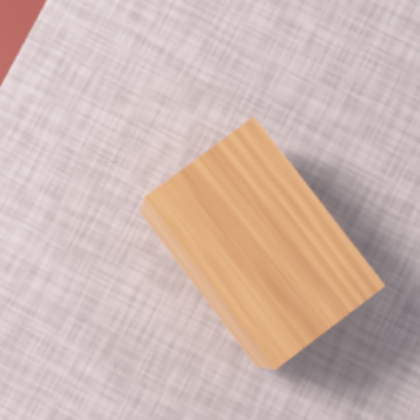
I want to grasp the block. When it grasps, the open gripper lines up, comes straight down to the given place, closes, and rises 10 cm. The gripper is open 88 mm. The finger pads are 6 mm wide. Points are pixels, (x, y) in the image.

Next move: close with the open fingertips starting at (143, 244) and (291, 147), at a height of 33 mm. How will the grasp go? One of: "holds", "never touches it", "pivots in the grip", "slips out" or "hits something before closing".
holds
